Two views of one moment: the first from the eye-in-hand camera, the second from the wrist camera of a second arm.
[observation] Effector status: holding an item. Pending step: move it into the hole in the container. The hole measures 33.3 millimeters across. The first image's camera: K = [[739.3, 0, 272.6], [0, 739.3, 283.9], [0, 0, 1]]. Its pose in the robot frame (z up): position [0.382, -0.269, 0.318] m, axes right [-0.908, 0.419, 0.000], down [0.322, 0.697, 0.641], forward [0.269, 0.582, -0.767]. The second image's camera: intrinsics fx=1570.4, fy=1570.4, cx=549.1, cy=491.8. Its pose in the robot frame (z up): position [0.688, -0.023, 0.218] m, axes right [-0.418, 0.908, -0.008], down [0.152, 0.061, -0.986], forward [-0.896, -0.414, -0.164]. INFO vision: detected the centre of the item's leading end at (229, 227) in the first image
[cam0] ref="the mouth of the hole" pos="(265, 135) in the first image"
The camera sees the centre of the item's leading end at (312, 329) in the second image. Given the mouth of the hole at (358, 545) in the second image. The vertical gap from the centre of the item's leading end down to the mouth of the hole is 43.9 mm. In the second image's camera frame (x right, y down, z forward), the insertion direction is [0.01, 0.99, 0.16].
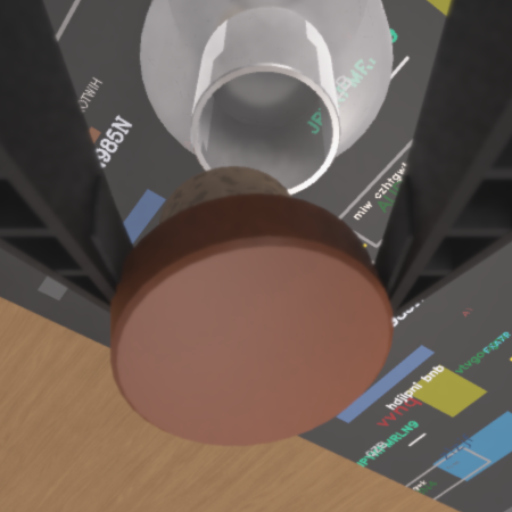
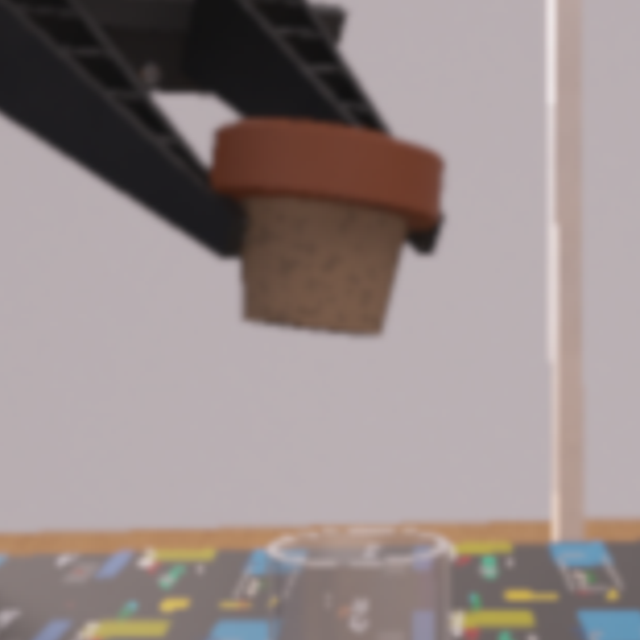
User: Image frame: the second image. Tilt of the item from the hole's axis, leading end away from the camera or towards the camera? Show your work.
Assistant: If it were straight, the item would be seen about 87° from end-on
It's seen about 92° from end-on
Its tail end leans 92 - 87 = 5° away from the camera, so its leading end points towards the camera
Answer: Towards
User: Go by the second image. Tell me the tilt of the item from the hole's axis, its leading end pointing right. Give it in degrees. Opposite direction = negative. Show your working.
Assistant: Leading end at (312, 329)
30 mm back along its center line: (327, 176)
If it were straight, that would be at (307, 174)
The difference has a component of 20.5 px right
At about 5.17 px/mm, that's 20.5 / 5.17 = 4.0 mm
Its tail end leans asin(4.0 / 30) = 8° that way, so its leading end points left
Answer: -8
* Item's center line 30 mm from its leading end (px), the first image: (250, 330)
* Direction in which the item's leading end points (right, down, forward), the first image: [-0.16, -0.62, 0.76]
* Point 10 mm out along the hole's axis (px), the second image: (356, 496)
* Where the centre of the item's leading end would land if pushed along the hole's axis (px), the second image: (319, 547)
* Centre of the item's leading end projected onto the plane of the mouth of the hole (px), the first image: (237, 121)
